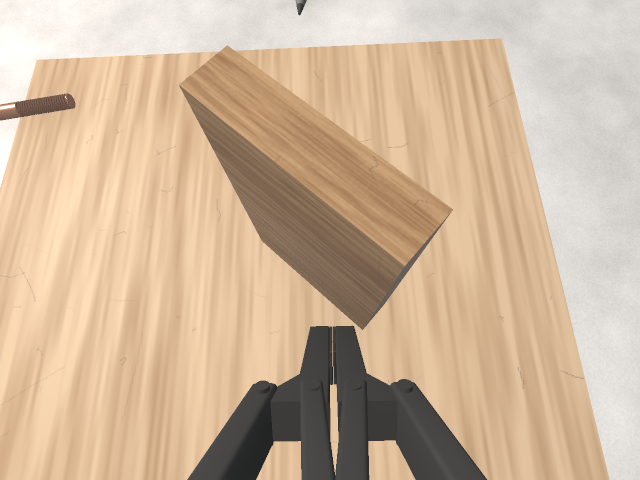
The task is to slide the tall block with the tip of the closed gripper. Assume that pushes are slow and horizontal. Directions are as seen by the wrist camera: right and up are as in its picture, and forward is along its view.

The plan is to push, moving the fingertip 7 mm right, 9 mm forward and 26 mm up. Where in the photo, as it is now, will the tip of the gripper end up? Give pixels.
(346, 277)

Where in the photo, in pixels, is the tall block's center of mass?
(316, 232)

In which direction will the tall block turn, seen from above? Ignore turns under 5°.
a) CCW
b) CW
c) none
a
